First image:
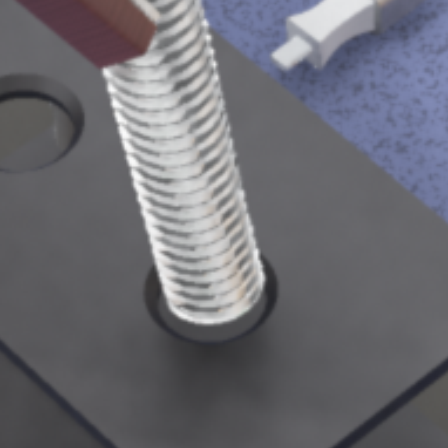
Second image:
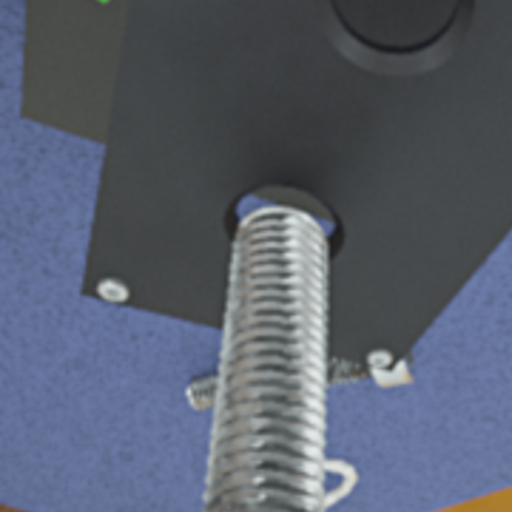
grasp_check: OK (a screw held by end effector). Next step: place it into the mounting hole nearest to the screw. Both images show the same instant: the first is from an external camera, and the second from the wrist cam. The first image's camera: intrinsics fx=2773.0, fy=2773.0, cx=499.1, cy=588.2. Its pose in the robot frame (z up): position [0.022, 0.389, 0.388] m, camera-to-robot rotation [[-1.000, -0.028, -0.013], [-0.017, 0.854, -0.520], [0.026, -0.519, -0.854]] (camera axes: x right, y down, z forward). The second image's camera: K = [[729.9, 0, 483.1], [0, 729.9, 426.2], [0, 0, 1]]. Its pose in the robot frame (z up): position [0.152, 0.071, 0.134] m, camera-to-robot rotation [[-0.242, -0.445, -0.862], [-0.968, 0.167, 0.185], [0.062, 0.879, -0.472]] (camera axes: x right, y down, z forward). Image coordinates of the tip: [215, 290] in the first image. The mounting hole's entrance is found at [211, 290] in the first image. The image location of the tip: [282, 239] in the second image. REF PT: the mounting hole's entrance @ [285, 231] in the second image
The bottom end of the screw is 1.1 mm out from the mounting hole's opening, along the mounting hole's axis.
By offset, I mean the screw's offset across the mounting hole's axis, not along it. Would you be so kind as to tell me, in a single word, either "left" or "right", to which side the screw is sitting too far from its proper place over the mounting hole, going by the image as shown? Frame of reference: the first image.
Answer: right

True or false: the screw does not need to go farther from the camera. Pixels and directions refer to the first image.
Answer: False

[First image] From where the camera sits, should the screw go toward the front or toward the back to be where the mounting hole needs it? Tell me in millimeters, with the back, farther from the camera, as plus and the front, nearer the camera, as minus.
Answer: +1.0 mm

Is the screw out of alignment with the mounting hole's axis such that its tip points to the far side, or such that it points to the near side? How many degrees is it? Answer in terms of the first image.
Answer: Near side, 6°

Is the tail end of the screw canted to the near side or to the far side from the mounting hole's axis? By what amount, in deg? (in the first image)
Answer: Far side, 6°

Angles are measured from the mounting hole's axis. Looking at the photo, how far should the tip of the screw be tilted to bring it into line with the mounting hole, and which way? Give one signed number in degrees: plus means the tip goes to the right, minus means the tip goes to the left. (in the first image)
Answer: -6°
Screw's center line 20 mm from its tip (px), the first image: [193, 200]
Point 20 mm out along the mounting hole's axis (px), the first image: [202, 209]
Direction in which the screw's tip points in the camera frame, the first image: [0.09, 0.59, 0.80]
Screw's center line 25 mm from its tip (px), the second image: [275, 342]
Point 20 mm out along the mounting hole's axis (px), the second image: [277, 321]
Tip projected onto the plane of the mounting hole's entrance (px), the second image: [282, 235]
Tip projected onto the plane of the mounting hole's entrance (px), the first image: [215, 295]
